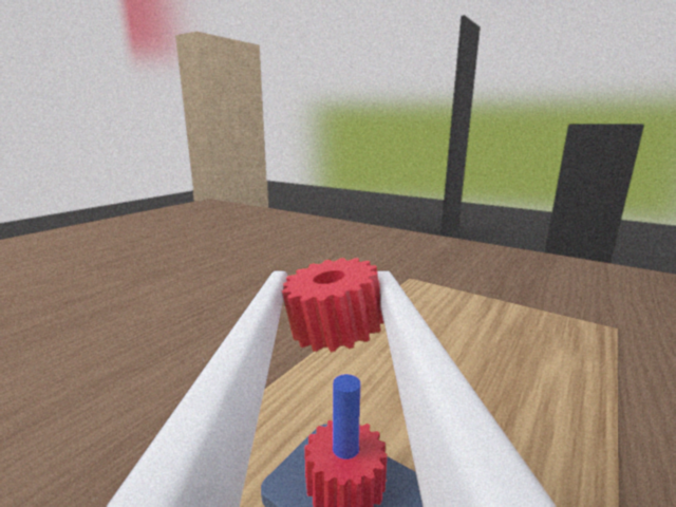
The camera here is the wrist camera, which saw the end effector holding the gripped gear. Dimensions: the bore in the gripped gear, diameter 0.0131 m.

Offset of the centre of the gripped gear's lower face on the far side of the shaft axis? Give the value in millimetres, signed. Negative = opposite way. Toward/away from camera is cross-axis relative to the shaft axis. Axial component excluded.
-1.8

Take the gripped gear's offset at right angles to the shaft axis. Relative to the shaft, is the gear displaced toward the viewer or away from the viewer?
Toward the viewer

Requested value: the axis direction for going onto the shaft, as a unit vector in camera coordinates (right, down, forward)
[0.00, 0.95, 0.32]

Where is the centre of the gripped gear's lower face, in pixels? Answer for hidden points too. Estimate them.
[338, 324]

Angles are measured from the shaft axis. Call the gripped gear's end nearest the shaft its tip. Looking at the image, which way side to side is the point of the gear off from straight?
Right

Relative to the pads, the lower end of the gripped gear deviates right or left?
right

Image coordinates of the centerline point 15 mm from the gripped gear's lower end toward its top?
[331, 292]

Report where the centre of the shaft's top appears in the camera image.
[346, 382]

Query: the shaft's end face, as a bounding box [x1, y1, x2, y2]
[332, 374, 360, 392]

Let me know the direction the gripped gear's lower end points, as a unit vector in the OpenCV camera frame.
[0.18, 0.93, 0.32]

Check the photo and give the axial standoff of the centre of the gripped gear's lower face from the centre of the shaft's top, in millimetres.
30.4

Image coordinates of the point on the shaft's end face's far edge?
[346, 374]

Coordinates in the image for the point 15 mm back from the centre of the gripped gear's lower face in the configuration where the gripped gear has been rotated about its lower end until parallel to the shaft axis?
[338, 291]

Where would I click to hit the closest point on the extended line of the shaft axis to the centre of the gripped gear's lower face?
[347, 322]
